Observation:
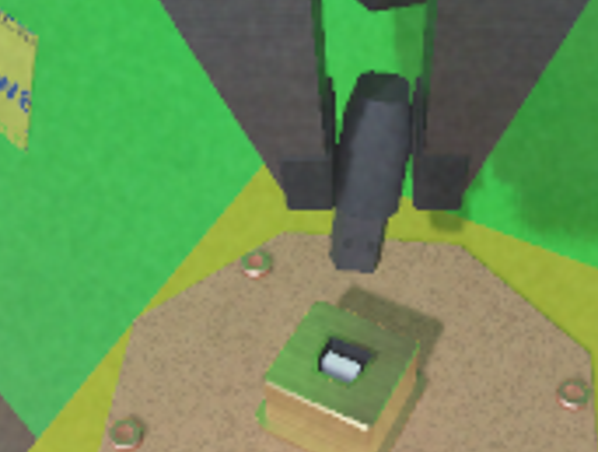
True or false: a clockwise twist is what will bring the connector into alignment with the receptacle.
True
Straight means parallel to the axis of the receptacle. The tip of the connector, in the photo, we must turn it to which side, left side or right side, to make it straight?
right
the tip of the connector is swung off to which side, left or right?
left
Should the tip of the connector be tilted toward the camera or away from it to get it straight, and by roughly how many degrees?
Away from the camera, 10°
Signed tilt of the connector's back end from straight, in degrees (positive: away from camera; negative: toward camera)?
+10°
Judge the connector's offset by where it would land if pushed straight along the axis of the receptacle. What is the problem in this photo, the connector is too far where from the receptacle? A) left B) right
B
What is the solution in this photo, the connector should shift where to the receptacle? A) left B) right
A
